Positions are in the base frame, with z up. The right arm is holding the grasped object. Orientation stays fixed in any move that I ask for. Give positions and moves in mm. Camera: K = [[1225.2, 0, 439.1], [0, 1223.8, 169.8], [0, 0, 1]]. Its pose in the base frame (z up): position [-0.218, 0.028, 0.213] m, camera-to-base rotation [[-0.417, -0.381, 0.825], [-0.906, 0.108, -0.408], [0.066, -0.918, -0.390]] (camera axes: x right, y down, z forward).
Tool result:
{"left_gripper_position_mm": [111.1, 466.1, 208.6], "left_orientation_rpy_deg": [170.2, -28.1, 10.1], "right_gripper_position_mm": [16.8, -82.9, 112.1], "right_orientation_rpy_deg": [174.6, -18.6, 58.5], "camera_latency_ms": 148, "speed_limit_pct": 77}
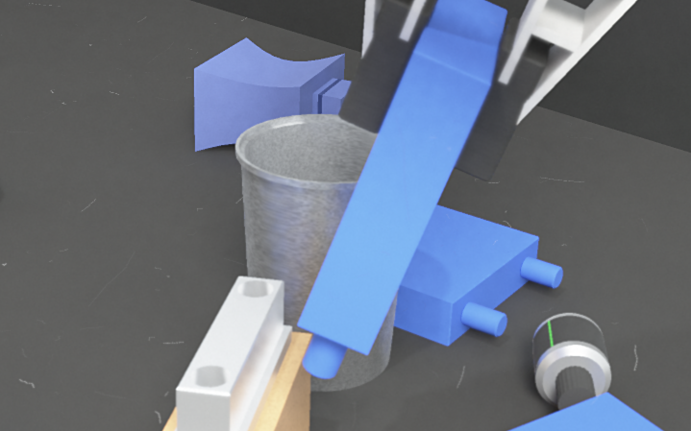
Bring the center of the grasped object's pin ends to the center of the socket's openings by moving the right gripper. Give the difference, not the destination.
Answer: [11.5, 21.9, -3.7]

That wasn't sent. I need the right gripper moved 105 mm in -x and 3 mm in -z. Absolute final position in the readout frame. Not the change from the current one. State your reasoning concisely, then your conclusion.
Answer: Now at [16.8, -82.9, 112.1]
Move by [-105.0, 0.0, -3.0]
x: 16.8 - 105.0 = -88.2
y: -82.9 + 0.0 = -82.9
z: 112.1 - 3.0 = 109.1
Answer: [-88.2, -82.9, 109.1]
